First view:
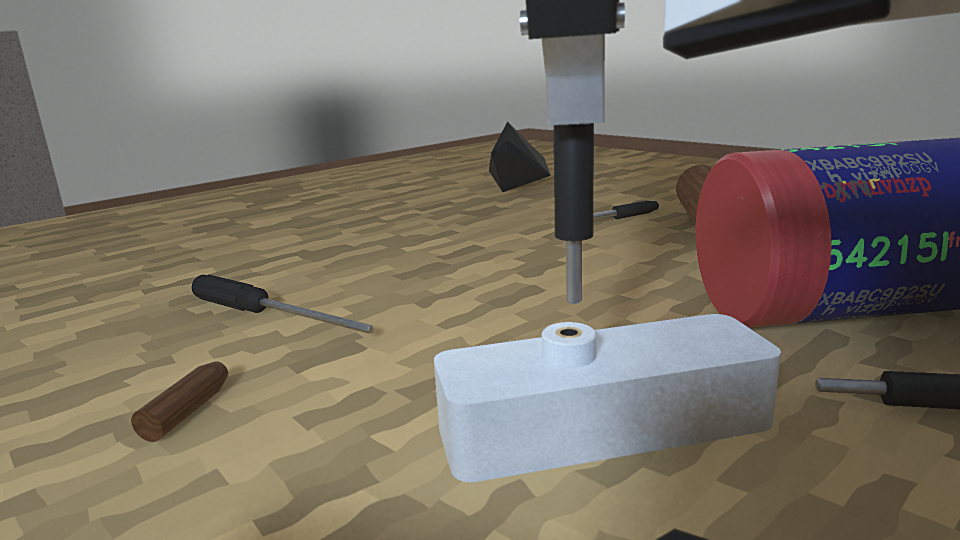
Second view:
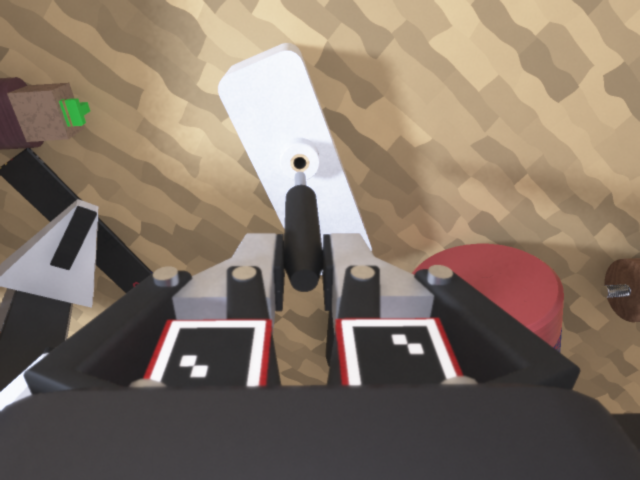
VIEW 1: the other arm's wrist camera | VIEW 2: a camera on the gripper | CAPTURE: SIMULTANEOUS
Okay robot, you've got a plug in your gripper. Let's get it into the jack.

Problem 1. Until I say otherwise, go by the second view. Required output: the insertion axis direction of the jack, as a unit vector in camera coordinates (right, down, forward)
[-0.03, -0.51, 0.86]
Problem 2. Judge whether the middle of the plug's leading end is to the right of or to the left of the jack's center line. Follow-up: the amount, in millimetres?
Left, 0.1 mm
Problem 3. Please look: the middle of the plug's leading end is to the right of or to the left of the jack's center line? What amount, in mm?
Left, 0.1 mm
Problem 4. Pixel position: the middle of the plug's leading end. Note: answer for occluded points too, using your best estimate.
(300, 176)
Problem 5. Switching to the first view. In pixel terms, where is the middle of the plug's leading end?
(574, 302)
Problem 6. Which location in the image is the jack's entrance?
(568, 332)
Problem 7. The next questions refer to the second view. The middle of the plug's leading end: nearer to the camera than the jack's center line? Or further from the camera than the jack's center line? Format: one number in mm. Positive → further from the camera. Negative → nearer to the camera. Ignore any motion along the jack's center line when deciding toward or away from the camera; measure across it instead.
+1.4
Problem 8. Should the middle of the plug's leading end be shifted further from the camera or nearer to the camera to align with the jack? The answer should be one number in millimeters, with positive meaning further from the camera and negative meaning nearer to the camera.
-1.4
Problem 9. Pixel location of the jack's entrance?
(299, 163)
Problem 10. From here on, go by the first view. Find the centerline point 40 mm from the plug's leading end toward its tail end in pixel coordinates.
(573, 147)
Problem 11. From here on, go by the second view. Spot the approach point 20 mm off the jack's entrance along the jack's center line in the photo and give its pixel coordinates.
(300, 186)
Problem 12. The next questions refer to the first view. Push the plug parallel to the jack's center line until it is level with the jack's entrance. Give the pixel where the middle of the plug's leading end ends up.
(574, 332)
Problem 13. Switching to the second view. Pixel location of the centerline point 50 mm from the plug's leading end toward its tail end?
(303, 257)
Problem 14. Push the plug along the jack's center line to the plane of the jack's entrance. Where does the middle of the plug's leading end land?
(299, 166)
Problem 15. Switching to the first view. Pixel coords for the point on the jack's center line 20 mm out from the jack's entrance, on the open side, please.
(568, 260)
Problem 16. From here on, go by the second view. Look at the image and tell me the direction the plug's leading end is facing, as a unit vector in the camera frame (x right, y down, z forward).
[-0.03, -0.51, 0.86]
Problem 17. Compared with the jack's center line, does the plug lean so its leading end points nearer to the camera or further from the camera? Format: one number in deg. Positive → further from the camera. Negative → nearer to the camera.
0
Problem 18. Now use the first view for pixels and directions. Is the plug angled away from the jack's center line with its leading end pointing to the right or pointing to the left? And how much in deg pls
0°
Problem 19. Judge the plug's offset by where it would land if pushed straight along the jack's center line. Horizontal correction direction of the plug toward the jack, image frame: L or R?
L
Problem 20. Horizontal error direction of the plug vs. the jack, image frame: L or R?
R
